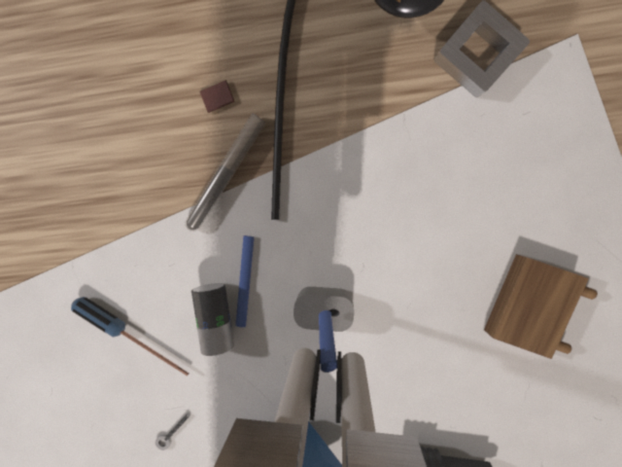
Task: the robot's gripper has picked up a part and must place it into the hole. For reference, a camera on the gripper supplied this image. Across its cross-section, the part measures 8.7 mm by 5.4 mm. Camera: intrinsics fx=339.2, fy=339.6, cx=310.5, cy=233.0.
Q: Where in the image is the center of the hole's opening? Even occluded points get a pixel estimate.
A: (333, 312)
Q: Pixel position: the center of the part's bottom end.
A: (324, 314)
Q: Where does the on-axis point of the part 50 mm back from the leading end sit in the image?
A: (327, 345)
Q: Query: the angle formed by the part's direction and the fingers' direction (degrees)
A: 4°
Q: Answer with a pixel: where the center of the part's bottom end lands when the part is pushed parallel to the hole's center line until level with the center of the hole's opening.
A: (325, 308)
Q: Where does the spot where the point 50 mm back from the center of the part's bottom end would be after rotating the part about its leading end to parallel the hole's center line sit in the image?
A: (321, 345)
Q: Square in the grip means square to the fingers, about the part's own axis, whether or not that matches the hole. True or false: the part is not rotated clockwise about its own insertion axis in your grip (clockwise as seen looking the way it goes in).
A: True
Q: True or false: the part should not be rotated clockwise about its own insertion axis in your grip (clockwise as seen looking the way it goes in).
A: False
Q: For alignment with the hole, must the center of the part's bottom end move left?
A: no
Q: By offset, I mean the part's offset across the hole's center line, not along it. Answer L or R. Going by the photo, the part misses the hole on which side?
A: L
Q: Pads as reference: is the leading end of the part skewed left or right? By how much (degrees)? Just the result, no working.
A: left, 4°
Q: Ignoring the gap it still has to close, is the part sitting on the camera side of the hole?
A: Yes
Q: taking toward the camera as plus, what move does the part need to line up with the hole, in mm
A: -3 mm
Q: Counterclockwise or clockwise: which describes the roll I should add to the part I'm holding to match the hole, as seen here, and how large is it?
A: Clockwise, 18°.
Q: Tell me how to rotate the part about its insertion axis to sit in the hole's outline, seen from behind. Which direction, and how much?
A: Clockwise, 18 degrees
